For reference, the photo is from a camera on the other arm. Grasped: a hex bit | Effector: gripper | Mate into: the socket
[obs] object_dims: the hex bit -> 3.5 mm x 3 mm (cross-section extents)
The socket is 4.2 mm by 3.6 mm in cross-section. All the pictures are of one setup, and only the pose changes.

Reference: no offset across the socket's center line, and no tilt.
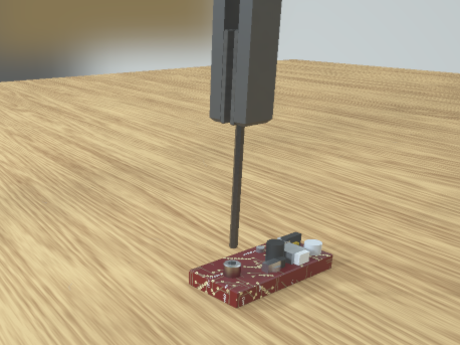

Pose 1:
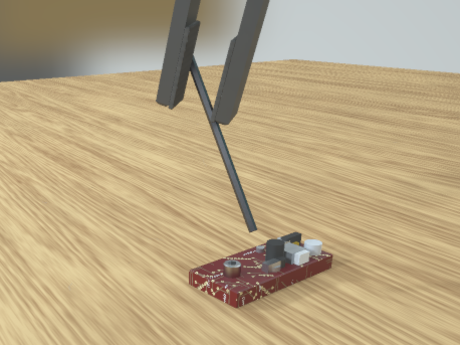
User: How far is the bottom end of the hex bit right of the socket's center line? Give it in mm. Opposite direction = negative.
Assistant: 8

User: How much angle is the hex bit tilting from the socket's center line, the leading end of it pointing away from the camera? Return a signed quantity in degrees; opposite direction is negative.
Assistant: -21

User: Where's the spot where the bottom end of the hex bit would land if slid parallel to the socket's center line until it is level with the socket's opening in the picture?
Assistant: (251, 261)

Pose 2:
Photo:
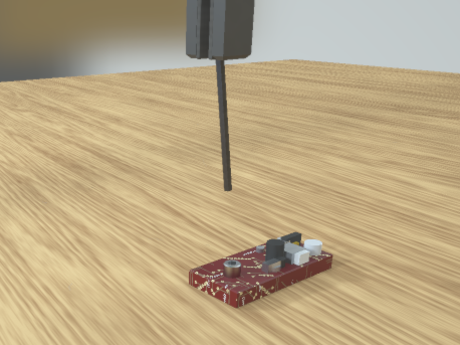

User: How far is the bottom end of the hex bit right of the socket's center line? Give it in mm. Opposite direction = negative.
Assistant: -3

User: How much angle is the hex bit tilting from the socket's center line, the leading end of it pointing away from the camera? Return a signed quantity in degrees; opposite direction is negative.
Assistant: -1

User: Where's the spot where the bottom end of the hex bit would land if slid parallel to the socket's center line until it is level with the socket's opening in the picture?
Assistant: (224, 256)

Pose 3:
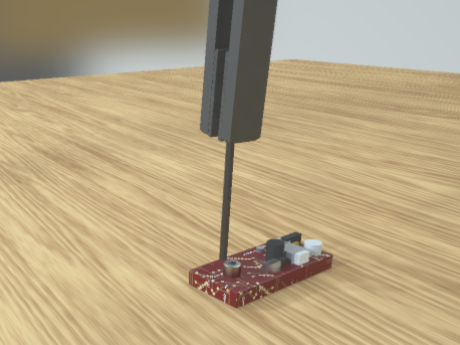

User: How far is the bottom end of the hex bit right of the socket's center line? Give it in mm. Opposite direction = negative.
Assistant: -4

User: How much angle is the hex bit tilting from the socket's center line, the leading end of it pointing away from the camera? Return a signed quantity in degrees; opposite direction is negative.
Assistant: -2

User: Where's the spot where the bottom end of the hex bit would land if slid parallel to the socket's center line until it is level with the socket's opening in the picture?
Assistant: (222, 259)

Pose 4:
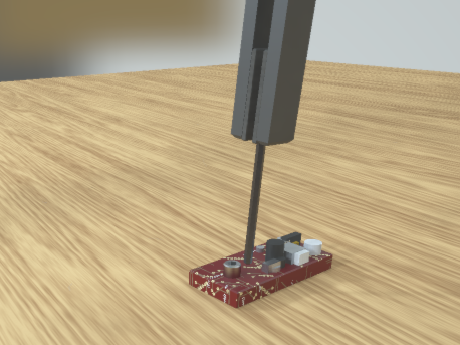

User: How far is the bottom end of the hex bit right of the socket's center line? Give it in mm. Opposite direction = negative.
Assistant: 6

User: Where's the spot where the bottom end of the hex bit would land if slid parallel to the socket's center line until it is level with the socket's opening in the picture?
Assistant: (247, 263)

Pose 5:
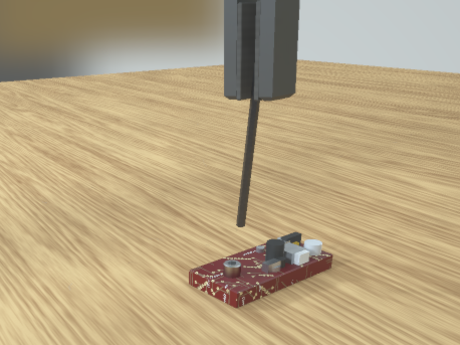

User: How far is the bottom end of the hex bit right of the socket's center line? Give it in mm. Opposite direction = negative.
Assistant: 2

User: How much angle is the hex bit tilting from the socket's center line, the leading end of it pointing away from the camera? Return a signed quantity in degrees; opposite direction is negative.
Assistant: 3

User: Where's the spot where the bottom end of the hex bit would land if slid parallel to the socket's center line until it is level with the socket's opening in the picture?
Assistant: (238, 261)

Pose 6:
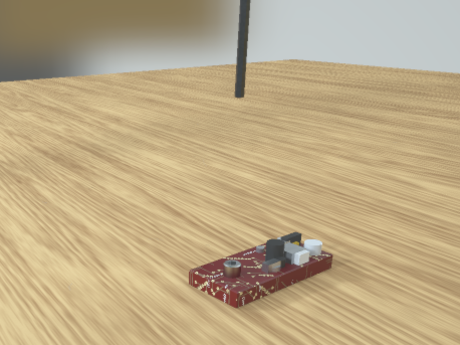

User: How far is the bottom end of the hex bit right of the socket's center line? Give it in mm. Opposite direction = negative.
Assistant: -1

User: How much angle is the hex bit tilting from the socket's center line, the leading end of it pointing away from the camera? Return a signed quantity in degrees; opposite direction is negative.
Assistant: -1

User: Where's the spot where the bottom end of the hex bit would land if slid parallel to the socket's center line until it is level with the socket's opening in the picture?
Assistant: (230, 264)
